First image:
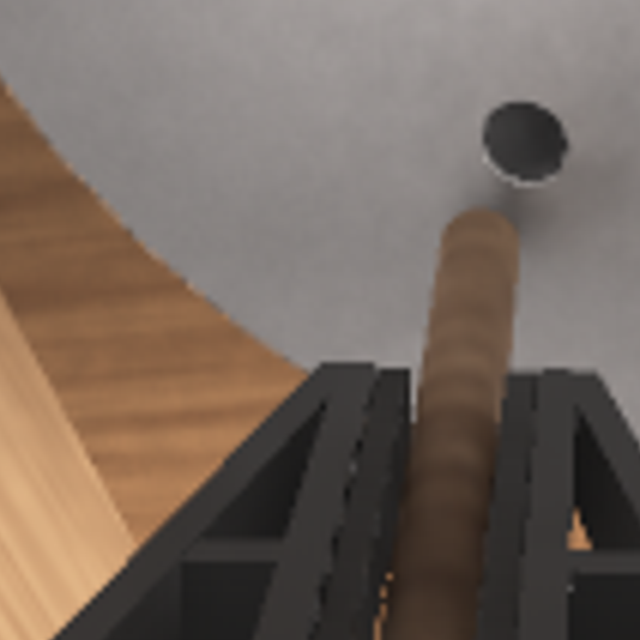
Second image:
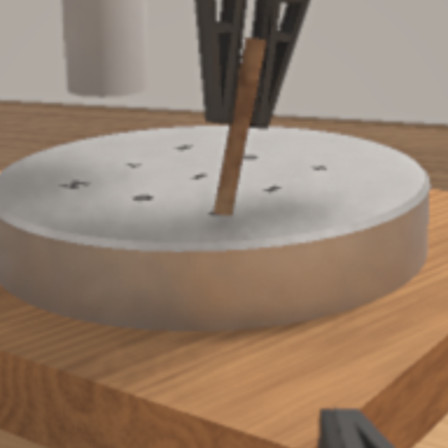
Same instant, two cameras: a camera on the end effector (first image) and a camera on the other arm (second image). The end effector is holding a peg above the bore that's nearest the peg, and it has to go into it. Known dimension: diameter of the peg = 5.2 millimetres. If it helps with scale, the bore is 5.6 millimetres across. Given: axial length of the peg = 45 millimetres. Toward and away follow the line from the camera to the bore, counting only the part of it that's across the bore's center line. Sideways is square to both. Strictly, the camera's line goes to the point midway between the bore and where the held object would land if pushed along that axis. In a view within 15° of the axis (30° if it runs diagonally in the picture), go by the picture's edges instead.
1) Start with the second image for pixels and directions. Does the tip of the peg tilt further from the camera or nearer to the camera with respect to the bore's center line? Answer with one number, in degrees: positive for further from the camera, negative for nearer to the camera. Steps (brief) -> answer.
If it were straight, the peg would be seen about 72° from end-on
It's seen about 79° from end-on
Its tail end leans 79 - 72 = 7° further from the camera, so its tip points nearer to the camera
=> -7
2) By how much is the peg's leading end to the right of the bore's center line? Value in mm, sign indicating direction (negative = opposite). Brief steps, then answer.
Tip at (222, 213), bore at (218, 212)
Gap along the axis ≈ 1.9 mm
Pushed straight in, it lands at (222, 220)
Its miss has a component of 3.9 px to the right
Scale that way ≈ 3.81 px/mm
Offset = 3.9 / 3.81 = 1.0 mm
=> 1.0
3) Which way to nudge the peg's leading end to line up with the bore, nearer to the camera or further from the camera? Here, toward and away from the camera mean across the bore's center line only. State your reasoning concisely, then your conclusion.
The second image: tip at (222, 213), bore at (218, 212)
The first image: tip at (480, 244), bore at (524, 143)
Let g be the gap along the axis, d the offset away from the second image's camera, and s the offset to the right in the second image
s ≈ 1.0 mm
In the second image it looks -0.3 mm out along the axis: 0.95 g + 0.3 d = -0.3
In the first image it looks 7.0 mm out along the axis: 0.49 g - 0.87 d - 0.03 s = 7.0
Solving: g = 1.9 mm, d = -7.0 mm
=> Further
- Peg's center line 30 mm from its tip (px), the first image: (448, 507)
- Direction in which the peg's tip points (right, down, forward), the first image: [0.01, -0.33, 0.94]
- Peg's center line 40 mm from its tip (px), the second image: (251, 60)
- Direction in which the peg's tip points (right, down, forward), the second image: [-0.18, 0.97, 0.18]
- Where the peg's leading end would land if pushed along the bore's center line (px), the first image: (488, 232)
